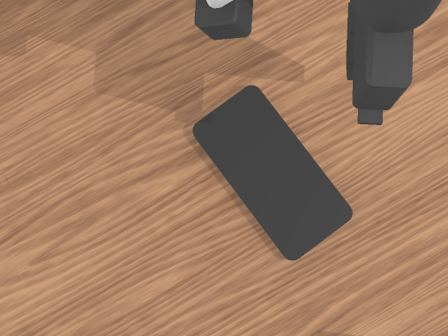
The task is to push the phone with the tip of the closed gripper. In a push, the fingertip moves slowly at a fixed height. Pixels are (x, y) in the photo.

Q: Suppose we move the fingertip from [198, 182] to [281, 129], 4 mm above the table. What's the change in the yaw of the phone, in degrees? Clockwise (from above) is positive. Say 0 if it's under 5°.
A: 43
